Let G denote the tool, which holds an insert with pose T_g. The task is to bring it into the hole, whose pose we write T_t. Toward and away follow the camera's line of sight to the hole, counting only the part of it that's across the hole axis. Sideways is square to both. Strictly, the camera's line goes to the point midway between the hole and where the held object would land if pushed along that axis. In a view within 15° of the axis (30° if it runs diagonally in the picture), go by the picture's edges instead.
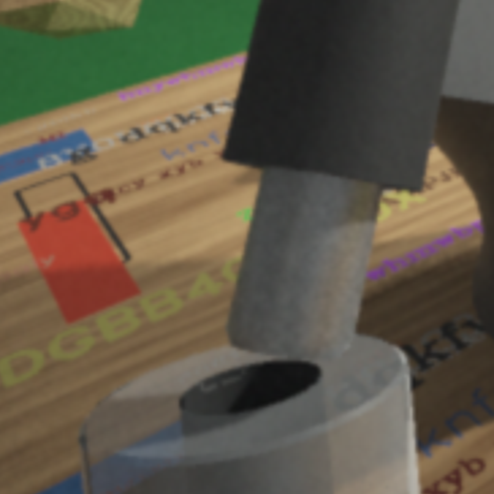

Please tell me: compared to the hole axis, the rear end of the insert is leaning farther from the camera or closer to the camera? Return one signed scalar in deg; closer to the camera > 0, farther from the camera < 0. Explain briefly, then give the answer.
If it were straight, the insert would be seen about 72° from end-on
It's seen about 83° from end-on
Its rear end leans 83 - 72 = 11° farther from the camera, so its leading end points closer to the camera
So: -11
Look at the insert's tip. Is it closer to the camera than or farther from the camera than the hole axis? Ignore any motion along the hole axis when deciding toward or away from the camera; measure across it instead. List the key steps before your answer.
Leading end at [286, 349], hole at [252, 385]
Gap along the axis ≈ 3.6 mm
Pushed straight in, it lands at [291, 400]
Its miss has a component of 23.0 px closer to the camera
Scale that way ≈ 5.15 px/mm
Offset = 23.0 / 5.15 = 4.5 mm
So: closer
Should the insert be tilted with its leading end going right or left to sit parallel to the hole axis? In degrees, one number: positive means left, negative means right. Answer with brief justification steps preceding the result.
Leading end at [286, 349]
20 mm back along its center line: [348, 65]
If it were straight, that would be at [258, 57]
The difference has a component of 92.1 px right
At about 15.22 px/mm, that's 92.1 / 15.22 = 6.1 mm
Its rear end leans asin(6.1 / 20) = 18° that way, so its leading end points left
So: -18
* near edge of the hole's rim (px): [253, 410]
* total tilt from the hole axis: 20°
